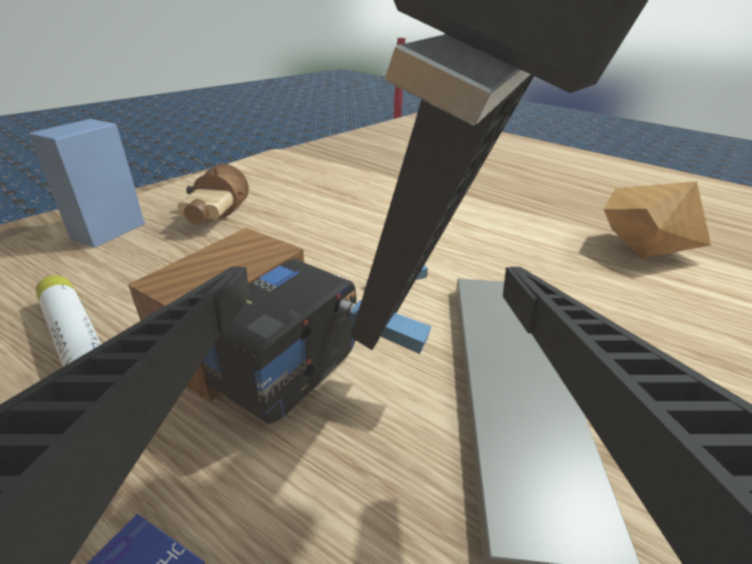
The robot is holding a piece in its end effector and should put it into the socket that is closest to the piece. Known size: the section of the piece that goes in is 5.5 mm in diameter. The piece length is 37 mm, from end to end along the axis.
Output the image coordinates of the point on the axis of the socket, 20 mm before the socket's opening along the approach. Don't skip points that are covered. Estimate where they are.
[379, 325]

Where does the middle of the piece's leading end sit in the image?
[341, 305]

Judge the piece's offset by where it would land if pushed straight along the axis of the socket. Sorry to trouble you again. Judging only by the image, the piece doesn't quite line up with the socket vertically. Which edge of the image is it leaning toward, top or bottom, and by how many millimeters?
Top, 1.3 mm

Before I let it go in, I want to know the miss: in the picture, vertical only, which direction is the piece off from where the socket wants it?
Up

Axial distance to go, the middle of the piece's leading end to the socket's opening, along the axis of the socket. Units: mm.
1.4 mm

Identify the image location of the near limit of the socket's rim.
[334, 306]

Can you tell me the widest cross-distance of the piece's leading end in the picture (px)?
13 px

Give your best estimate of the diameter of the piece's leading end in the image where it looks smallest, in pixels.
4 px

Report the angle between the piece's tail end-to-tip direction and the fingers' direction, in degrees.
80.5 degrees

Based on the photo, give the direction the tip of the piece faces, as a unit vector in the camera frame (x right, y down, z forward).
[-0.91, -0.35, 0.21]

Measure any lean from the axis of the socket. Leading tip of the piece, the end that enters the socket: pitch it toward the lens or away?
Away

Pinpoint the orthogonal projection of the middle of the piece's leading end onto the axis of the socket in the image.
[341, 309]

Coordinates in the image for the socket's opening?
[338, 307]

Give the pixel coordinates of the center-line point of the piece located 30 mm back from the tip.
[409, 333]

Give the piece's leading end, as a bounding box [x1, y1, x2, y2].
[337, 299, 344, 311]

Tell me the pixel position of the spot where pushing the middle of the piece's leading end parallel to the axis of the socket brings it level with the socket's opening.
[338, 304]
